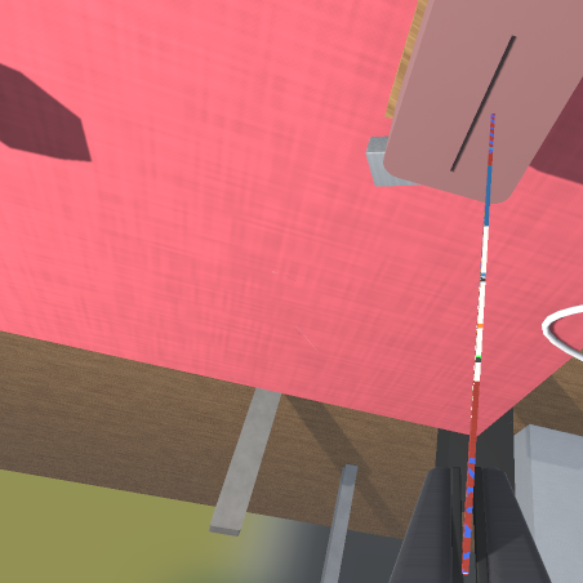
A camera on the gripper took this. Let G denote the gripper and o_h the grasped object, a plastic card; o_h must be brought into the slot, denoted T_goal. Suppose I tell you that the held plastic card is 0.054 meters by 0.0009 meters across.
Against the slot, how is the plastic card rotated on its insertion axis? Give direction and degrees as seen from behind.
Anticlockwise 19°

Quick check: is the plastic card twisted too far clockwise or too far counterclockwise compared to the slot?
counterclockwise

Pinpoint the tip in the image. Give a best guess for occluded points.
(487, 182)

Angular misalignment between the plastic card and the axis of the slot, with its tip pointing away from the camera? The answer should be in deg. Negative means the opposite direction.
-11

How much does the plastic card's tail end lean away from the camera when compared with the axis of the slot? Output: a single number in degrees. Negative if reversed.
11

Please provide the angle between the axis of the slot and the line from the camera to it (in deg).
35 degrees

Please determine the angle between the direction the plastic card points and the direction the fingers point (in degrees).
28 degrees

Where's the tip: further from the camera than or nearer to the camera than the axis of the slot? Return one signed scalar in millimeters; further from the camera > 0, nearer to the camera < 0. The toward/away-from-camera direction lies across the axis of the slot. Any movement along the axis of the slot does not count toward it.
-1

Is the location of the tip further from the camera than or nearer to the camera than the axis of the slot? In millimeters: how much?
nearer, 1 mm

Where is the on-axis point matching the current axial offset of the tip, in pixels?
(477, 184)

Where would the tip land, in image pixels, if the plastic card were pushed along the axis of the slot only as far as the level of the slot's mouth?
(488, 109)

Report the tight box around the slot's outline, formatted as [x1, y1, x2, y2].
[450, 37, 516, 171]

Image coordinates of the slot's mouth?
(479, 111)

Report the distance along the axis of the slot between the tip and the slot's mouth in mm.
34 mm

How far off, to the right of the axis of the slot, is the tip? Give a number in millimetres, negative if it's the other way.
3

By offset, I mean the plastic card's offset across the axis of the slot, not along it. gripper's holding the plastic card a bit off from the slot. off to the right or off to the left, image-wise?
to the right

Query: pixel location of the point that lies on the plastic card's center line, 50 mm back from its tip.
(476, 367)

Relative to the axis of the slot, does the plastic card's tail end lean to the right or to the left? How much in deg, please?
left, 2 degrees

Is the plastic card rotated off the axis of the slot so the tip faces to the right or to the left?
right
